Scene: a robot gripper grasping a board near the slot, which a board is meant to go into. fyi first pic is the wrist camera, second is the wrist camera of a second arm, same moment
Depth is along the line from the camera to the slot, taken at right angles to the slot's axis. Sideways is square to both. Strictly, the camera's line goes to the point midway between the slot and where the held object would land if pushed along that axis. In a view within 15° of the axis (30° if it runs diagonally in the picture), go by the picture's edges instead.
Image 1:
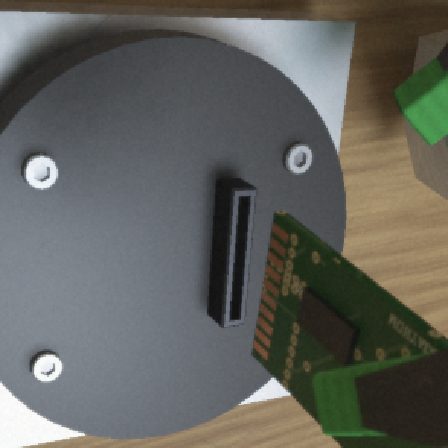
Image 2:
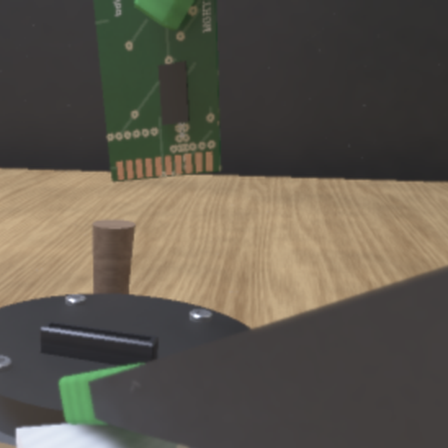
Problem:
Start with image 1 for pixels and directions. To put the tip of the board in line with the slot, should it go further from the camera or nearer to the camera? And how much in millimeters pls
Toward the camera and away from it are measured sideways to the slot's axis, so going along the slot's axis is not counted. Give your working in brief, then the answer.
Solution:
Image 1: tip at [266, 285], slot at [239, 260]
Image 2: tip at [164, 176], slot at [98, 331]
Let g be the gap along the axis, d the offset away from image 1's camera, and s the offset downward in image 1
s ≈ 0.6 mm
In image 1 it looks 4.9 mm out along the axis: 0.58 g + 0.82 d = 4.9
In image 2 it looks 31.9 mm out along the axis: 0.93 g - 0.21 d + 0.29 s = 31.9
Solving: g = 30.6 mm, d = -15.7 mm
Final answer: further, 15.7 mm

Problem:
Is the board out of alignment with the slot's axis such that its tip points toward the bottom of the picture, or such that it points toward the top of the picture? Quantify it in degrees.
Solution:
up, 4°

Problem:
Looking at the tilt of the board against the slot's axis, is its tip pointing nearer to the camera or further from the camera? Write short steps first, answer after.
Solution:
Tip at [266, 285]
20 mm back along its center line: [353, 364]
If it were straight, that would be at [349, 347]
The difference has a component of 15.2 px further from the camera
At about 5.96 px/mm, that's 15.2 / 5.96 = 2.6 mm
Its tail end leans asin(2.6 / 20) = 7° that way, so its tip points nearer to the camera
Final answer: nearer

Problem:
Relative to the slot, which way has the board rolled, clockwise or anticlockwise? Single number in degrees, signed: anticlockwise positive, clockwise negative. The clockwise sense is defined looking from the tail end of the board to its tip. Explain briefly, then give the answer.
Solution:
Across its tip, its midline runs from [255, 352] to [278, 210]
Matched to the slot, that would run from [254, 353] to [280, 210]
So it's rolled about 1° anticlockwise
Final answer: 1
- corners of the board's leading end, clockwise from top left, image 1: [273, 211], [283, 209], [260, 351], [250, 353]
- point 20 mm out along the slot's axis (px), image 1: [299, 304]
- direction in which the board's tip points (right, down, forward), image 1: [-0.51, -0.56, 0.65]
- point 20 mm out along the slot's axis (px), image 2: [101, 238]
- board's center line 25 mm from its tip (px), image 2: [155, 39]
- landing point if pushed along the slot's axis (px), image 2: [154, 318]
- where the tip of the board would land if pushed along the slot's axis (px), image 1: [173, 216]
